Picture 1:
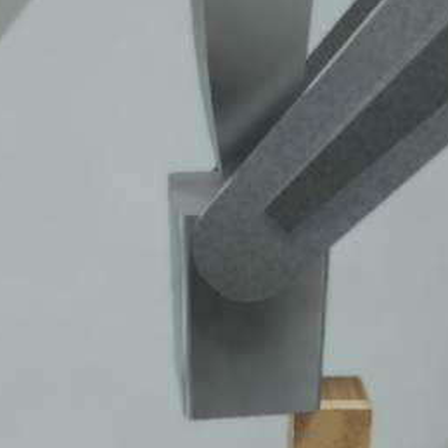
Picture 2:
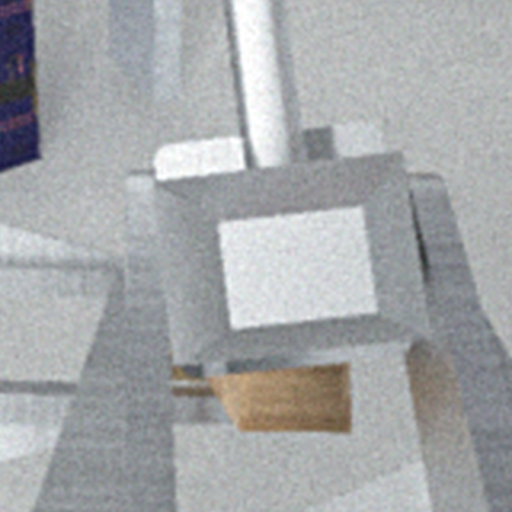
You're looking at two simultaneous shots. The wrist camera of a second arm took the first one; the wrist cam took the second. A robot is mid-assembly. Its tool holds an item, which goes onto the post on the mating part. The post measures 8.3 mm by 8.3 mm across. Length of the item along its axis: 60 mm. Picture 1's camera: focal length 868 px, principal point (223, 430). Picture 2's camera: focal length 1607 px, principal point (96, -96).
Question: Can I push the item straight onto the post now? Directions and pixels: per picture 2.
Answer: No. Tilt the item's tail end 6° right, pivoting on its leading end. Twist it 7° clockwise, as seen from its tail end. Shift the item 0.001 m right and 0.010 m toward the bottom of the picture. Then slide it straight on.

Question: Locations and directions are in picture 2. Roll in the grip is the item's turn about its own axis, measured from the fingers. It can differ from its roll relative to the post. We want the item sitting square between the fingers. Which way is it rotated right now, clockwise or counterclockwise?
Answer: Right now it's rotated counterclockwise, by 7°.

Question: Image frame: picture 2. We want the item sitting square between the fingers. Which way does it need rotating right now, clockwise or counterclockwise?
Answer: It needs rotating clockwise, by 7°.

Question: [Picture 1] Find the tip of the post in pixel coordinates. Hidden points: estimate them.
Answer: (329, 387)

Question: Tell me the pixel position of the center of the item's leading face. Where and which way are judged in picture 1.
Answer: (243, 385)

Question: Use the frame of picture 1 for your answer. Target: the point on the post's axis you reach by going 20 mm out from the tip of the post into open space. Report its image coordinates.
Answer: (340, 203)

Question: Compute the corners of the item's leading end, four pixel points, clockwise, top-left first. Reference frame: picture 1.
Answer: (173, 359), (295, 352), (322, 413), (184, 423)

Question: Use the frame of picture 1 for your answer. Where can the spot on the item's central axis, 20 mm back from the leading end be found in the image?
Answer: (245, 202)

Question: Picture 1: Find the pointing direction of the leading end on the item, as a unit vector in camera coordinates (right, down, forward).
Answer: [0.00, 0.85, 0.52]

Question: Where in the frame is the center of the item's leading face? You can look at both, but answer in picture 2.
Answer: (276, 243)

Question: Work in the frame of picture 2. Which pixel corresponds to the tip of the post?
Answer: (296, 375)

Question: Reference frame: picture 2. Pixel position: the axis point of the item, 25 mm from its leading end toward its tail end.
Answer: (282, 250)

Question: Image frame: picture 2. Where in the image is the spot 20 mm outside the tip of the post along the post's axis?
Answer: (335, 408)

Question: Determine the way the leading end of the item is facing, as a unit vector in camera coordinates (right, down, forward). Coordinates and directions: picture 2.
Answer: [0.10, 0.19, 0.98]

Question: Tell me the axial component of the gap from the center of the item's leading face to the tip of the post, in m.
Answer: 0.001

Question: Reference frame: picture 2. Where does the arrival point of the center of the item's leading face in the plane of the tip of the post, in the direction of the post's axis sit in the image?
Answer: (275, 243)

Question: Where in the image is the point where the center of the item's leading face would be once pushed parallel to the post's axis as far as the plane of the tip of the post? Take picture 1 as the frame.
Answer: (243, 392)

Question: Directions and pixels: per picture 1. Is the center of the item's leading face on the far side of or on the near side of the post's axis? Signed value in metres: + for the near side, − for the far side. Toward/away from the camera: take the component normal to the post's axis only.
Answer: 0.002

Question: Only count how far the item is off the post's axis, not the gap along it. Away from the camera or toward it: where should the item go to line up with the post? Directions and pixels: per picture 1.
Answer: Away from it
